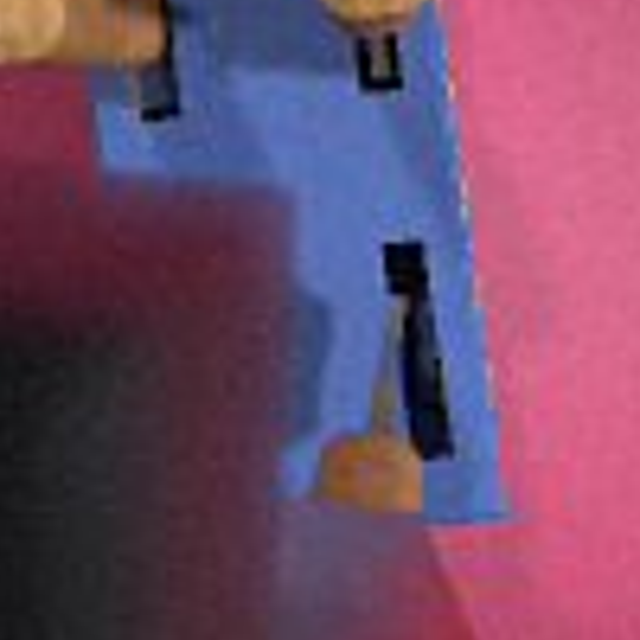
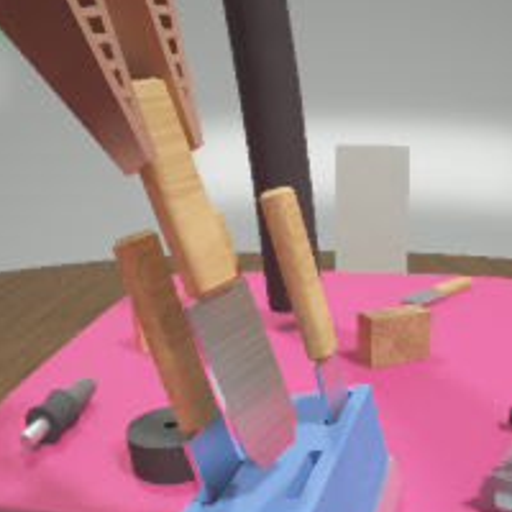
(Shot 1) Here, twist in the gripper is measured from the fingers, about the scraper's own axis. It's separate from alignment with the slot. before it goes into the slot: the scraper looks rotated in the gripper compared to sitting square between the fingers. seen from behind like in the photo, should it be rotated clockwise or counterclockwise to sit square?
counterclockwise

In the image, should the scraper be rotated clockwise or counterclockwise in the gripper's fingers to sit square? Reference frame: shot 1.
counterclockwise

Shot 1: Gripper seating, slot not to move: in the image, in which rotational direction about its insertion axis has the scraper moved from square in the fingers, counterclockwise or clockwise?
Clockwise

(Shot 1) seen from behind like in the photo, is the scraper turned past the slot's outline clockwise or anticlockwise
clockwise

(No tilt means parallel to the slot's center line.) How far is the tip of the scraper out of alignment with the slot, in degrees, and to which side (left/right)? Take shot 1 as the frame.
3 degrees, right

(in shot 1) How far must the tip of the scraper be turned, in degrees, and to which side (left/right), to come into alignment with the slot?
3 degrees, left

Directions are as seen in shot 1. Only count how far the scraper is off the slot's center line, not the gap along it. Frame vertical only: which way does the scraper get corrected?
Toward the top

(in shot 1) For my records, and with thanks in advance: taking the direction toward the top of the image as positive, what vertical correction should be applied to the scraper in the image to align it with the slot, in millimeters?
+3 mm

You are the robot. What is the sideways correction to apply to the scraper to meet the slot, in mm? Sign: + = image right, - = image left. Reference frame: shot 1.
+5 mm
